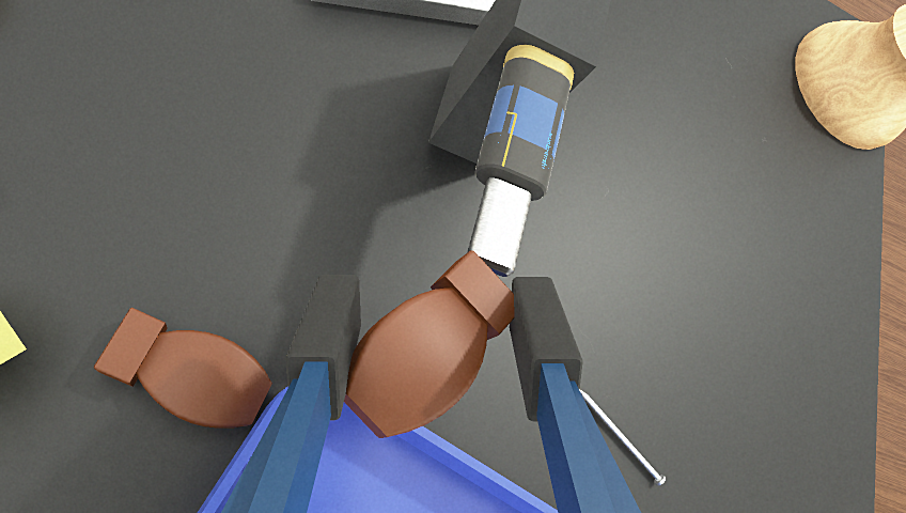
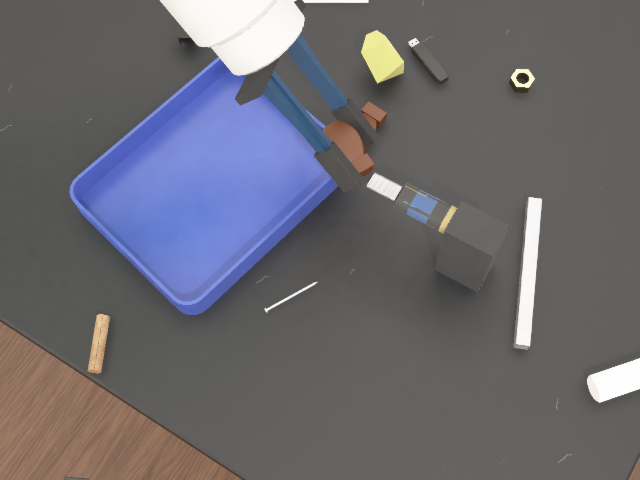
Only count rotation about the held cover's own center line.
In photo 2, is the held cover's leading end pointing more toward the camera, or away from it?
Toward

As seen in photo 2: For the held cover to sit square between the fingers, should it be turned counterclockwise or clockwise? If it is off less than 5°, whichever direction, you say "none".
Clockwise
